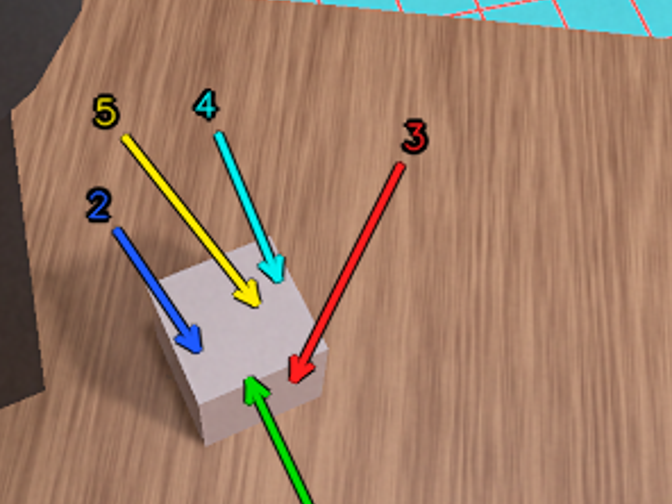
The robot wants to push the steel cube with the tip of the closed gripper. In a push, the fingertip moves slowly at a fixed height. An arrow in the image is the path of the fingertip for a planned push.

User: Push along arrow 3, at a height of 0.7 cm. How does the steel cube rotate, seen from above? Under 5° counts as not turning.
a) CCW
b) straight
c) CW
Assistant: c
